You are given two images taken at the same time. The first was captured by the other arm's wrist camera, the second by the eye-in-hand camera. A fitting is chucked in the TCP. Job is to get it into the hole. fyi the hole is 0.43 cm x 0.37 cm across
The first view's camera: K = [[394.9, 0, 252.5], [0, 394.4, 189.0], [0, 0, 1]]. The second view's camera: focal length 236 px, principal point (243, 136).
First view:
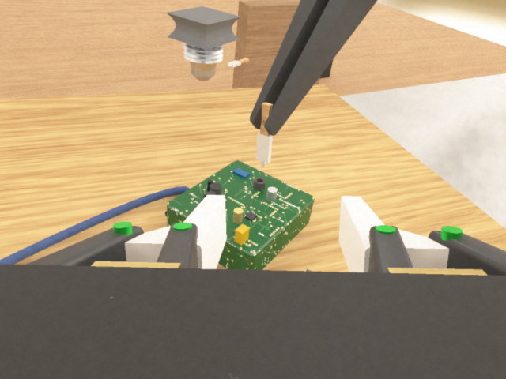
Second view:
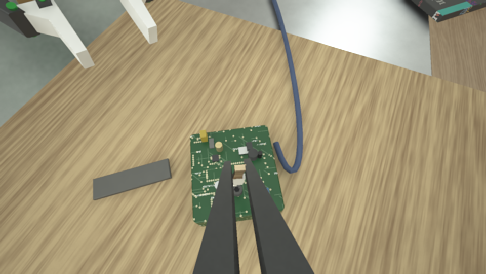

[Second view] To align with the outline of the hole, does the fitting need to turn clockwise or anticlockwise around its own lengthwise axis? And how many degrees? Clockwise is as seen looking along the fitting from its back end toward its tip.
Unclear from this view: somewhere between 15° clockwise and 30° anticlockwise. A closer look or another angle would help.
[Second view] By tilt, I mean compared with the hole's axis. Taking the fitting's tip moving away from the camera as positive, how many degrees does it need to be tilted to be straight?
-5°
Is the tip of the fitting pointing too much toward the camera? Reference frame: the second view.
No
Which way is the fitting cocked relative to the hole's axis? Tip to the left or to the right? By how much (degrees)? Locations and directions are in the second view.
7° left
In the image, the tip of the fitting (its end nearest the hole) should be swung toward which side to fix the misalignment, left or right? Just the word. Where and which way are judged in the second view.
right
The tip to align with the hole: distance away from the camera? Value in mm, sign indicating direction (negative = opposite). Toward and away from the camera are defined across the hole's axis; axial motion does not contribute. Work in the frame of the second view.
-0.6
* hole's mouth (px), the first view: (259, 180)
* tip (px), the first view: (262, 167)
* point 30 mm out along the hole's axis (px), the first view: (265, 139)
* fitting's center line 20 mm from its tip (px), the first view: (264, 136)
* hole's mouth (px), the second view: (236, 189)
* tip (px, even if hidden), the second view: (234, 184)
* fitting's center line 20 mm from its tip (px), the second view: (237, 177)
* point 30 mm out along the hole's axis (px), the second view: (234, 175)
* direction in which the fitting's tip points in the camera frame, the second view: [-0.11, 0.40, 0.91]
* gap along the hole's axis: 10.9 mm
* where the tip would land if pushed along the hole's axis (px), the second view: (235, 188)
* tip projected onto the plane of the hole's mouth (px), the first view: (260, 181)
